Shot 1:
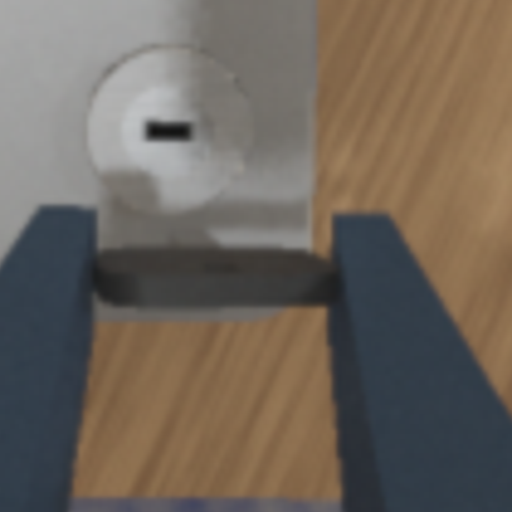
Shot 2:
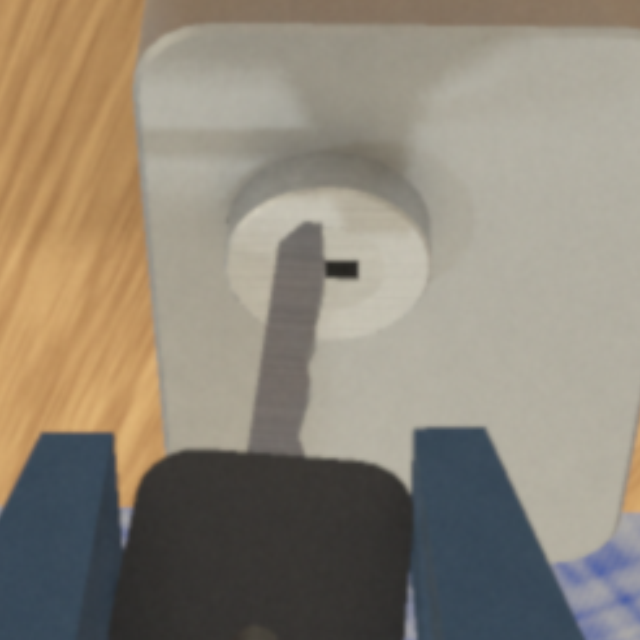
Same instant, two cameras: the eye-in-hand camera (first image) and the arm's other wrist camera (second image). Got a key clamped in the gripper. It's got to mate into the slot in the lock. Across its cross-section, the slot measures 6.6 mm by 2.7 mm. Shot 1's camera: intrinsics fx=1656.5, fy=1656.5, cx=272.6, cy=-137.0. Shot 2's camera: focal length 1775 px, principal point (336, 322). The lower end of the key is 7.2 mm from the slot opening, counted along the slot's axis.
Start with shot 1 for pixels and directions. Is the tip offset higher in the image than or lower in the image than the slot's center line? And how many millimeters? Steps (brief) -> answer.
Tip at (177, 235), slot at (168, 131)
Gap along the axis ≈ 7.2 mm
Pushed straight in, it lands at (176, 224)
Its miss has a component of 93.2 px toward the bottom of the picture
Scale that way ≈ 7.67 px/mm
Offset = 93.2 / 7.67 = 12.2 mm
Answer: 12.2 mm lower
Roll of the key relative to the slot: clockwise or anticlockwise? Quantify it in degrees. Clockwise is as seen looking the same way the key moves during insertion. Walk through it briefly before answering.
Across its tip, its midline runs from (170, 235) to (184, 235)
Matched to the slot, that would run from (170, 235) to (184, 235)
So it's rolled about 0°
Answer: 0°
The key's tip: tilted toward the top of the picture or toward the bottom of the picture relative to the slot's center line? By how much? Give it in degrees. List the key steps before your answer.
Tip at (177, 235)
50 mm back along its center line: (224, 288)
If it were straight, that would be at (180, 336)
The difference has a component of 46.7 px toward the top of the picture
At about 10.41 px/mm, that's 46.7 / 10.41 = 4.5 mm
Its back end leans asin(4.5 / 50) = 5° that way, so its tip points toward the bottom of the picture
Answer: 5° down
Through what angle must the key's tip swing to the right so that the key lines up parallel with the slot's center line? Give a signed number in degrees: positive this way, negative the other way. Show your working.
Tip at (177, 235)
50 mm back along its center line: (224, 288)
If it were straight, that would be at (180, 336)
The difference has a component of 44.0 px to the right
At about 10.35 px/mm, that's 44.0 / 10.35 = 4.3 mm
Its back end leans asin(4.3 / 50) = 5° that way, so its tip points to the left
Answer: 5
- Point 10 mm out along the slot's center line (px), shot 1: (168, 141)
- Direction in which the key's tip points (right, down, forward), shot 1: [-0.15, 0.12, 0.98]
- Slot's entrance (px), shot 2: (328, 269)
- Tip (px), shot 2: (313, 229)
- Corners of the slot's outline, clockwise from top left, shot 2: (296, 259), (359, 260), (359, 278), (296, 278)
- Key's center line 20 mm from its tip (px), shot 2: (291, 390)
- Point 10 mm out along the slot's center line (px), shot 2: (327, 336)
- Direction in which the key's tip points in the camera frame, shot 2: [0.09, -0.76, 0.64]
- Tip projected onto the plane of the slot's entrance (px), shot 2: (314, 181)
